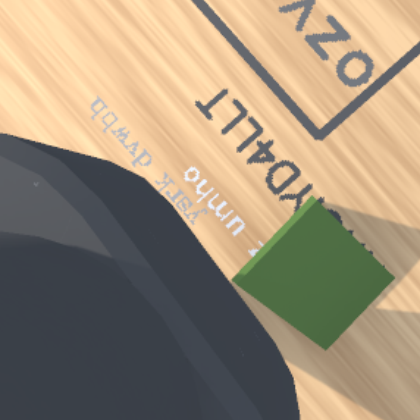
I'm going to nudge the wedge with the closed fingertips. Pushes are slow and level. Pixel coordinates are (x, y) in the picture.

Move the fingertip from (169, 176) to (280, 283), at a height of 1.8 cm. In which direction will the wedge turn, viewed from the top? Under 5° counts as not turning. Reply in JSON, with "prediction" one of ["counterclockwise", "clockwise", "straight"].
{"prediction": "counterclockwise"}
